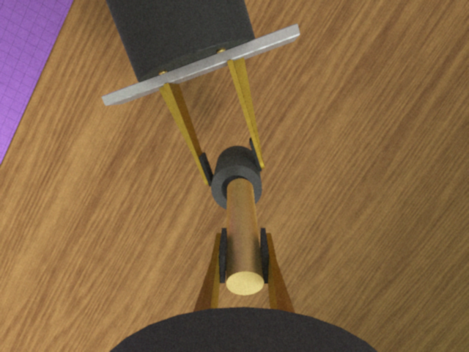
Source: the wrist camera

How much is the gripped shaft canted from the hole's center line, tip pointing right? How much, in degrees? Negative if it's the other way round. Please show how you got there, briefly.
Tip at (240, 189)
50 mm back along its center line: (243, 257)
If it were straight, that would be at (239, 240)
The difference has a component of 5.4 px right
At about 2.34 px/mm, that's 5.4 / 2.34 = 2.3 mm
Its tail end leans asin(2.3 / 50) = 3° that way, so its tip points left
So: -3
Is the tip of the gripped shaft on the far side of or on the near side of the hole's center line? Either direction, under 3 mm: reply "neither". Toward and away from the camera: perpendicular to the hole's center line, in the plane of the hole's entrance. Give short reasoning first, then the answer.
Tip at (240, 189), hole at (236, 189)
Gap along the axis ≈ 12.0 mm
Pushed straight in, it lands at (240, 180)
Its miss has a component of 8.6 px to the near side
Scale that way ≈ 1.48 px/mm
Offset = 8.6 / 1.48 = 5.8 mm
So: Near side
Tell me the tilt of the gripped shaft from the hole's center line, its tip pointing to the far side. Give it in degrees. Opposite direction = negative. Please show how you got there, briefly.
If it were straight, the gripped shaft would be seen about 25° from end-on
It's seen about 36° from end-on
Its tail end leans 36 - 25 = 11° to the far side, so its tip points to the near side
So: -11
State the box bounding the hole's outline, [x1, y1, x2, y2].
[221, 175, 251, 202]
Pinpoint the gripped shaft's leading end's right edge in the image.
(253, 189)
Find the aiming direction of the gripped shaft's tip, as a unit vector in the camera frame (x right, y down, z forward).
[-0.01, -0.57, 0.82]
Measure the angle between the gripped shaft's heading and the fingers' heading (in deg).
11°
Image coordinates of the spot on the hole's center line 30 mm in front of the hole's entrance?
(235, 213)
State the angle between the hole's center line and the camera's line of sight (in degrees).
25°
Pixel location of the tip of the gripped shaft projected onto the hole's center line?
(236, 198)
